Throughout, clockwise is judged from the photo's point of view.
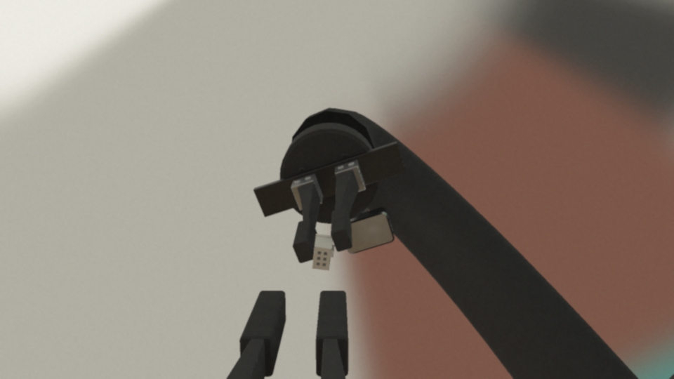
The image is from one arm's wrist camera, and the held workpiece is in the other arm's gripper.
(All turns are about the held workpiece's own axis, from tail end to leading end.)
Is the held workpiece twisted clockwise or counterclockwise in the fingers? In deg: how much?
clockwise, 26°

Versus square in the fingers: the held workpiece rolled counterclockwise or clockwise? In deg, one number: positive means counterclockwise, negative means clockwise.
-26
